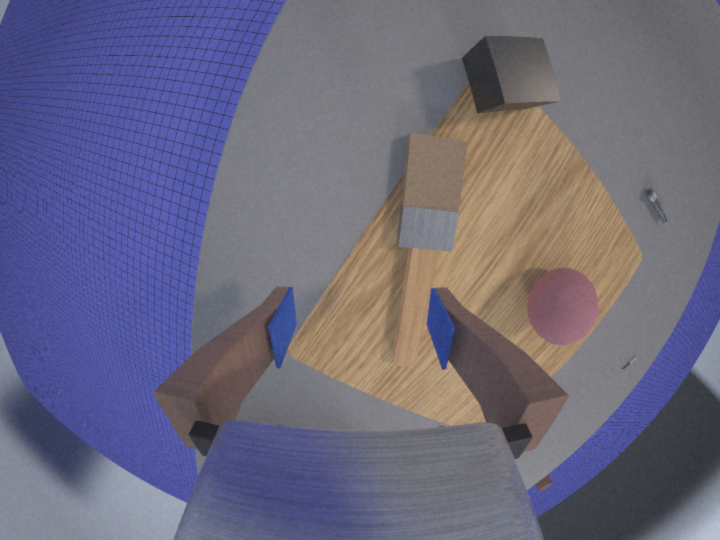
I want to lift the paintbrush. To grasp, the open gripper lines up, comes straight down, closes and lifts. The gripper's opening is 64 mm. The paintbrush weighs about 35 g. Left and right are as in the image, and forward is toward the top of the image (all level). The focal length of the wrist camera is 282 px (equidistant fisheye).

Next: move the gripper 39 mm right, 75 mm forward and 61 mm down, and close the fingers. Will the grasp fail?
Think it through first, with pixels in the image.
Open fingertips: (373, 147) and (472, 154)
Their height above the table: 4 mm
Way in: clear.
The fingers overlap it by 8 mm from their tips.
Width at the pads: 35 mm
Once gripped, the pads press on it head-on.
Weight: about 35 g
Center of mass: (423, 247), 65 mm horizontally from the middle of where it's gripped
The pads can hold that.
Answer: No.

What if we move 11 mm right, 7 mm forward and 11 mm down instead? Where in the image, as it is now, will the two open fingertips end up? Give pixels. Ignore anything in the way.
(319, 283) and (445, 284)

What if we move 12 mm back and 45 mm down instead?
(312, 288) and (411, 289)

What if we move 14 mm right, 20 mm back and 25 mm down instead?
(330, 315) and (438, 315)

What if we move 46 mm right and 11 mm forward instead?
(391, 286) and (515, 285)
